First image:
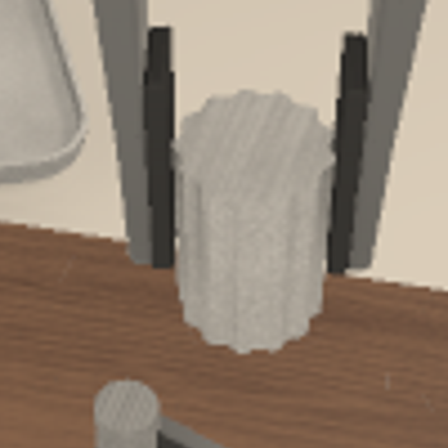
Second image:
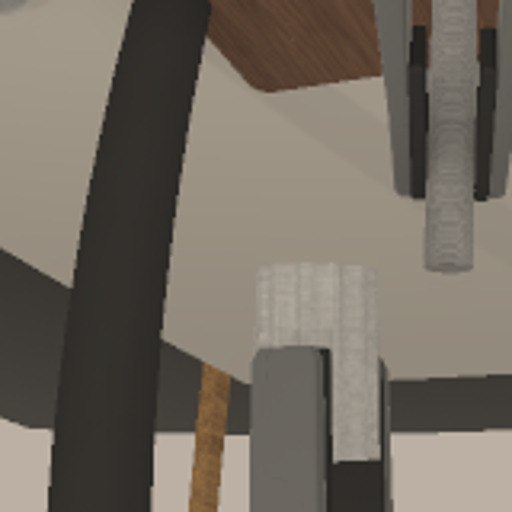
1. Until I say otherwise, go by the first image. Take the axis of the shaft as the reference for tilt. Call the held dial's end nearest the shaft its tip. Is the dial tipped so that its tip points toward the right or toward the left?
Its tip points toward the right.
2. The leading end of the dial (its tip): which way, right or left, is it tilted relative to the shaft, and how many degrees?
Right, 3.2°
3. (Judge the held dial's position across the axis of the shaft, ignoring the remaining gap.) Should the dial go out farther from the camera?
No
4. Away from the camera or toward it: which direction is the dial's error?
Away from the camera.
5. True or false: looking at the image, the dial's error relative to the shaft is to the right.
True
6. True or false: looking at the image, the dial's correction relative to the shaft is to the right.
False
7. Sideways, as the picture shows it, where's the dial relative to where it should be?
Too far right
